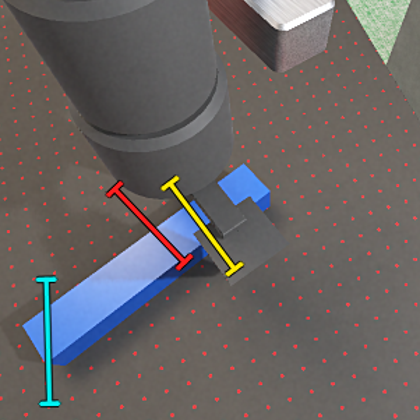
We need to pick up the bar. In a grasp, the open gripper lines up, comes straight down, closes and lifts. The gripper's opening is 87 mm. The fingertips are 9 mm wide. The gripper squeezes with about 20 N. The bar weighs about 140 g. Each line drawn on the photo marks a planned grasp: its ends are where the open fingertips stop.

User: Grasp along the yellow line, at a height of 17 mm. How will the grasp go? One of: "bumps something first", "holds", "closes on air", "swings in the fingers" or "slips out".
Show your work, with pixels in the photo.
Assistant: Open fingertips: [170, 183] and [234, 269]
Way in: clear.
The fingers overlap it by 9 mm from their tips.
Width at the pads: 31 mm
Once gripped, the pads press on it head-on.
Weight: about 140 g
Center of mass: [158, 259], 40 mm horizontally from the middle of where it's gripped
The pads can hold that.
Answer: holds
